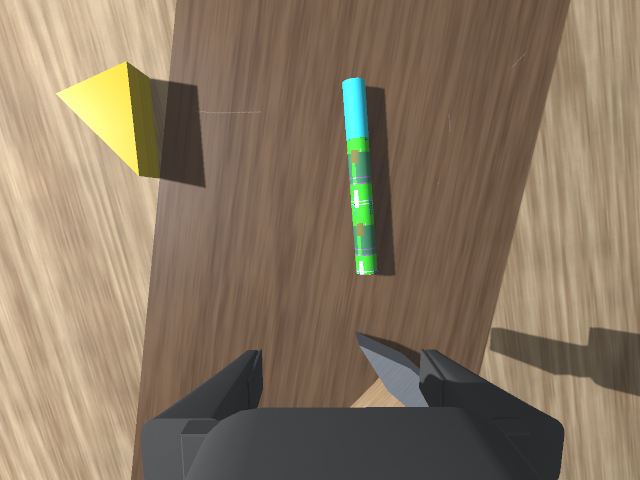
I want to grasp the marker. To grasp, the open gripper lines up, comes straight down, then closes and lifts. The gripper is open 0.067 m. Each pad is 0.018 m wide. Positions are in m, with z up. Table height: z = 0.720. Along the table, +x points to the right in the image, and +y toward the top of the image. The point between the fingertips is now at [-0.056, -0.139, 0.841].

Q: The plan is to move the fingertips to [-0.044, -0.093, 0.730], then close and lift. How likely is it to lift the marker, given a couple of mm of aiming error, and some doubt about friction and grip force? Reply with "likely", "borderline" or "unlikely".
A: borderline

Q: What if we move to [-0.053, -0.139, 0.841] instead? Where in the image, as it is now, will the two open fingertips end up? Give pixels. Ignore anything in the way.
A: [269, 369] and [426, 368]

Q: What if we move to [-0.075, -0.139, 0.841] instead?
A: [217, 369] and [375, 368]
